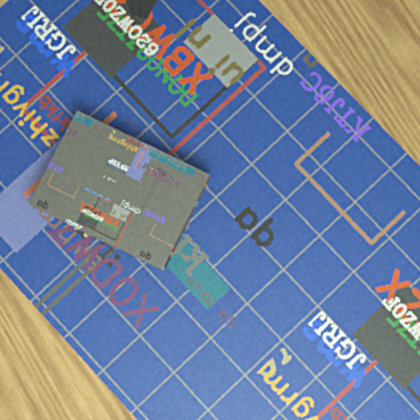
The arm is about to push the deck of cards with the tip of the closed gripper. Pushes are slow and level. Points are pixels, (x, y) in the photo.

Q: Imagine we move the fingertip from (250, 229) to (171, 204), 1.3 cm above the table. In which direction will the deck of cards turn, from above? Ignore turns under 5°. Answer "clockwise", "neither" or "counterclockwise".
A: neither
